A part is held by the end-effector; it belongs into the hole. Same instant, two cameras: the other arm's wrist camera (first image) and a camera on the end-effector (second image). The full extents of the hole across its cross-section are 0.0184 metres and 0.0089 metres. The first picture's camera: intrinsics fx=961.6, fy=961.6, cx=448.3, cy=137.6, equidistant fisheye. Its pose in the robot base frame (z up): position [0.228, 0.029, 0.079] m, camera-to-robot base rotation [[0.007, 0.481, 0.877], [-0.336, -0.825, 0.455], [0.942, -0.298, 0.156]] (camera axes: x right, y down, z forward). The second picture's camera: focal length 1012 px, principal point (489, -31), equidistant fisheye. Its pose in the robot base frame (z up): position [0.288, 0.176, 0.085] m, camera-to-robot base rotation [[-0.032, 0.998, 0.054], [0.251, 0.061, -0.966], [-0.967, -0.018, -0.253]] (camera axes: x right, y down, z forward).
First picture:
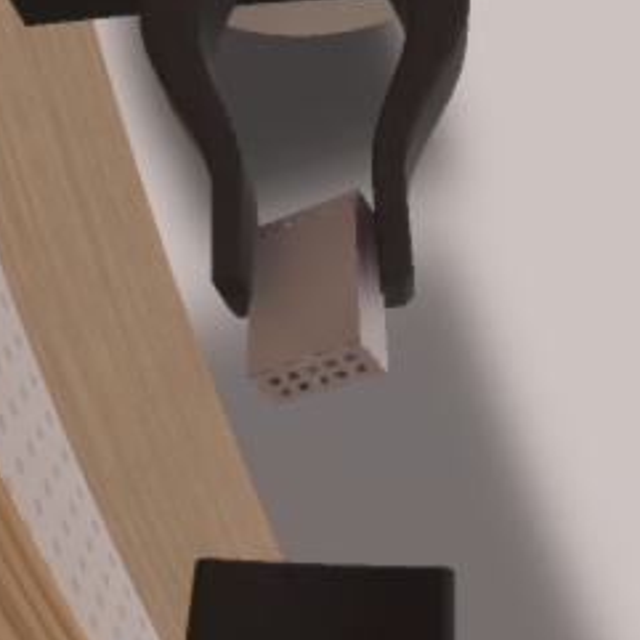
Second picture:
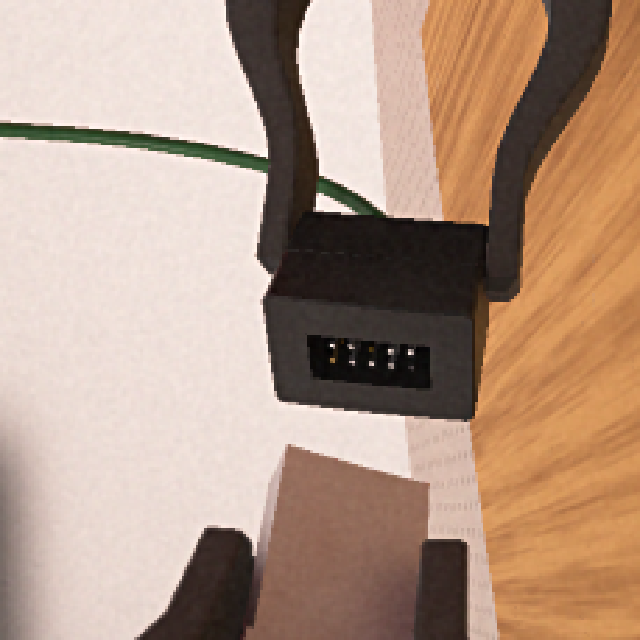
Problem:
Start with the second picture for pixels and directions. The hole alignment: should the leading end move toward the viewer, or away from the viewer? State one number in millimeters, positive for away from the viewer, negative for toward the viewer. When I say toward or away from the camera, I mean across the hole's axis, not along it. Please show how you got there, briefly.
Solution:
The second picture: leading end at (348, 482), hole at (369, 363)
The first picture: leading end at (316, 375), hole at (332, 590)
Let g be the gap along the axis, d the offset away from the second picture's camera, and s the offset to the right in the second picture
s ≈ 1.8 mm
In the second picture it looks 15.3 mm out along the axis: 0.68 g + 0.73 d - 0.01 s = 15.3
In the first picture it looks 29.5 mm out along the axis: 0.95 g - 0.28 d - 0.11 s = 29.5
Solving: g = 29.4 mm, d = -6.4 mm
=> +6.4
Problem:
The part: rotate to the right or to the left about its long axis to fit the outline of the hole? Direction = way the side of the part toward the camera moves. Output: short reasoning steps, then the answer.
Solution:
Across its leading end, its midline runs from (278, 461) to (417, 500)
Matched to the hole, that would run from (276, 478) to (422, 484)
So it's rolled about 22° to the right
=> left
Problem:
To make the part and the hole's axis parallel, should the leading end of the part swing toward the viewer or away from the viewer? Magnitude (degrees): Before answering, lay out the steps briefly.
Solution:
If it were straight, the part would be seen about 50° from end-on
It's seen about 53° from end-on
Its tail end leans 53 - 50 = 3° away from the viewer, so its leading end points toward the viewer
=> away, 3°
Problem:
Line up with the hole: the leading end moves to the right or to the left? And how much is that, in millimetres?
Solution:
left, 1.8 mm
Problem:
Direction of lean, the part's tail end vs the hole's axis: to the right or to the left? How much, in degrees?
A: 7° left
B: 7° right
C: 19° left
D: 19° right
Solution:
B
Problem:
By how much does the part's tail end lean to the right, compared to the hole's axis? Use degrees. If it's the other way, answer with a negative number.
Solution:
+7
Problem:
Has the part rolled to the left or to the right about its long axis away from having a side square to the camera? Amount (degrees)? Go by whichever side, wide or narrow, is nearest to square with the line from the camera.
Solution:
right, 13°
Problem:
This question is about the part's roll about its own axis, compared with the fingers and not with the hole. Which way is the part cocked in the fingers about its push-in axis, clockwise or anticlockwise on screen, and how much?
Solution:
clockwise, 22°
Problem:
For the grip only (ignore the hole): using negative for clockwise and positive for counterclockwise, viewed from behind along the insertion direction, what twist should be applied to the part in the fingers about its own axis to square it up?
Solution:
22°
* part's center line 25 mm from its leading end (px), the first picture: (315, 243)
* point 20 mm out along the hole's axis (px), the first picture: (340, 454)
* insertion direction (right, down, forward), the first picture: [0.00, 0.71, -0.70]
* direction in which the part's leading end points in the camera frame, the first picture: [0.10, 0.66, -0.75]
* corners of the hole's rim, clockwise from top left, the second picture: (306, 334), (430, 346), (431, 390), (311, 378)
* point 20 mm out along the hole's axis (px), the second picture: (341, 457)
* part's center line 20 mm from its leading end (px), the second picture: (332, 617)
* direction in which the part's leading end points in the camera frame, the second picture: [-0.01, -0.39, 0.92]
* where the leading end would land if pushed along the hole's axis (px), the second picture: (389, 336)
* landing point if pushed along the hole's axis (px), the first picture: (299, 575)
